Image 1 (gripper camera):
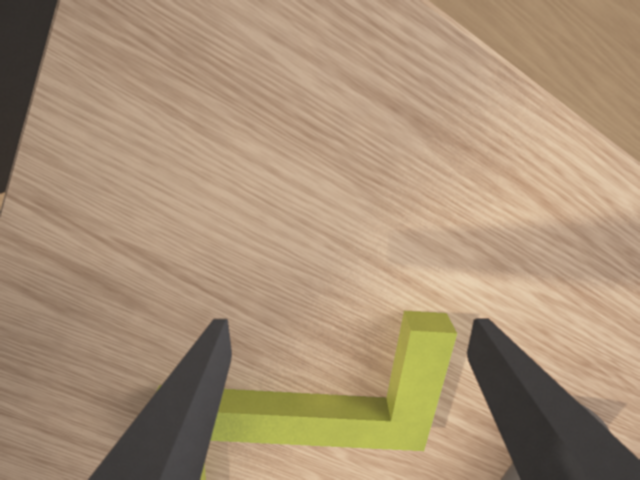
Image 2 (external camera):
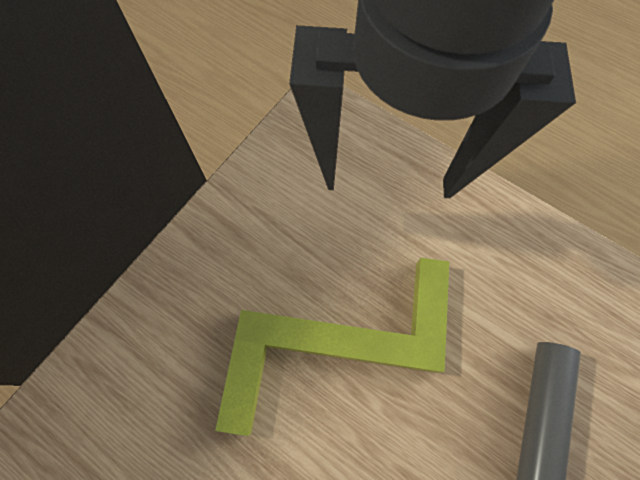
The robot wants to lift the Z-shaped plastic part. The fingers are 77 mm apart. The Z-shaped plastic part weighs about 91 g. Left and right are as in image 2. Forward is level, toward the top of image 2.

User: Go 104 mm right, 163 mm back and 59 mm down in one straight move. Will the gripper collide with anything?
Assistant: Yes.
